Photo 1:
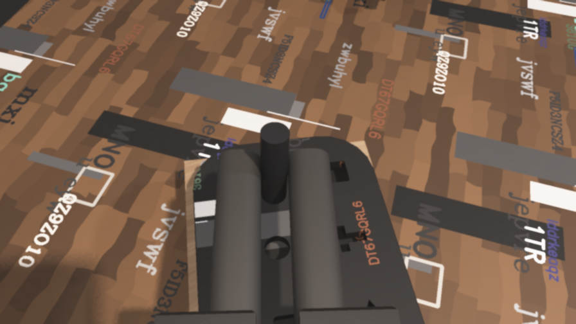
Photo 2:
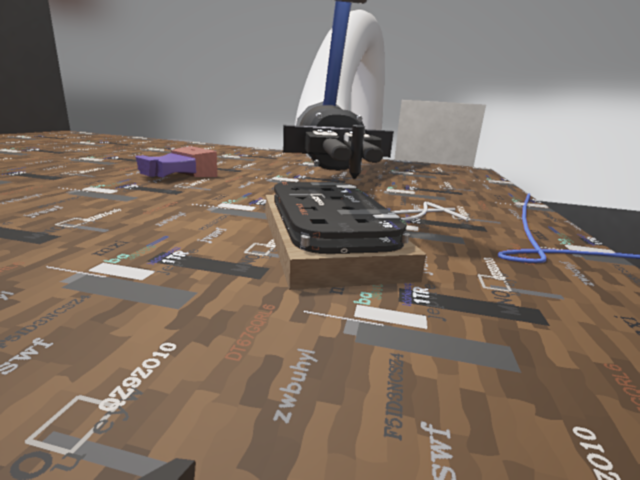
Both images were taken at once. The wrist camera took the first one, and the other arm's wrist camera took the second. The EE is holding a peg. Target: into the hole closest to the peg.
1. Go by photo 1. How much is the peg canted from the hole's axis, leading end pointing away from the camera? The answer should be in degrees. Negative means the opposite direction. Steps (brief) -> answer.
If it were straight, the peg would be seen about 31° from end-on
It's seen about 33° from end-on
Its top leans 33 - 31 = 2° farther from the camera, so its leading end points closer to the camera
Final answer: -2
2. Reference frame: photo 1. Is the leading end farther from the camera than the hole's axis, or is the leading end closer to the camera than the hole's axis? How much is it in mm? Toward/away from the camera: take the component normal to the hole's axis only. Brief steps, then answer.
Photo 1: leading end at (273, 202), hole at (277, 247)
Photo 2: leading end at (354, 179), hole at (348, 208)
Let g be the gap along the axis, d the offset away from photo 1's camera, and s the offset to the right in photo 1
s ≈ -1.3 mm
In photo 1 it looks 14.5 mm out along the axis: 0.43 g + 0.9 d + 0.01 s = 14.5
In photo 2 it looks 19.3 mm out along the axis: 0.97 g - 0.25 d - 0.05 s = 19.3
Solving: g = 21.4 mm, d = 5.9 mm
Final answer: 5.9 mm farther
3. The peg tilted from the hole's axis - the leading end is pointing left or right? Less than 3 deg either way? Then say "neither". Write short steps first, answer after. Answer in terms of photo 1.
Leading end at (273, 202)
30 mm back along its center line: (274, 141)
If it were straight, that would be at (273, 145)
The difference has a component of 1.3 px right
At about 3.66 px/mm, that's 1.3 / 3.66 = 0.4 mm
Its top leans asin(0.4 / 30) = 1° that way, so its leading end points left
Final answer: neither
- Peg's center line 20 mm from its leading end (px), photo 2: (356, 148)
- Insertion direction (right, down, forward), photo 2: [-0.06, 0.94, 0.34]
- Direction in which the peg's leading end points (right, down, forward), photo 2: [-0.05, 0.92, 0.38]
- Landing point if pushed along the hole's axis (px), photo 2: (351, 210)
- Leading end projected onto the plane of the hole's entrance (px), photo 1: (273, 232)
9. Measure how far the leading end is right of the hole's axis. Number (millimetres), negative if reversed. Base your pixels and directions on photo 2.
2.3
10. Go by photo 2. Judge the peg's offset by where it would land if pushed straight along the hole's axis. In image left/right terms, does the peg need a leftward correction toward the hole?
Yes
